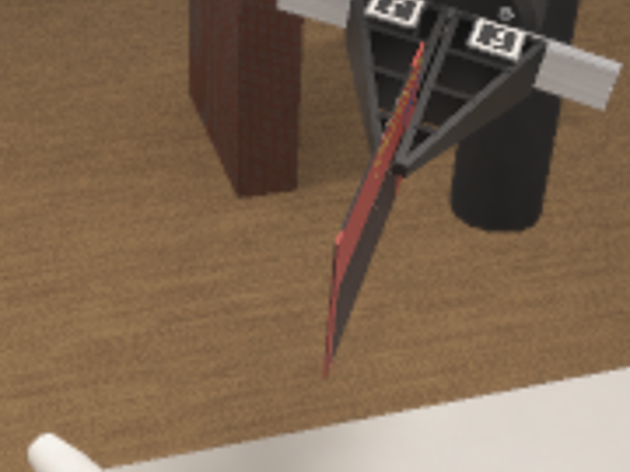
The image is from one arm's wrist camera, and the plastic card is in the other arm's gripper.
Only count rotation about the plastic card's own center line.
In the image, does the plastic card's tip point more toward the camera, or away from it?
toward
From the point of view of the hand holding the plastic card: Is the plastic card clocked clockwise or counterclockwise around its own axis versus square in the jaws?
clockwise
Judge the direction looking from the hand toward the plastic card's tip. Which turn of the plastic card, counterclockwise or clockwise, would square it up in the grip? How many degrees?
counterclockwise, 4°
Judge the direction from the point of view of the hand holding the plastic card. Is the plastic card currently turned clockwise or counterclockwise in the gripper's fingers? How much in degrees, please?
clockwise, 4°
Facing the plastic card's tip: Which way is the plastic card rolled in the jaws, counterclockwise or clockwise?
counterclockwise
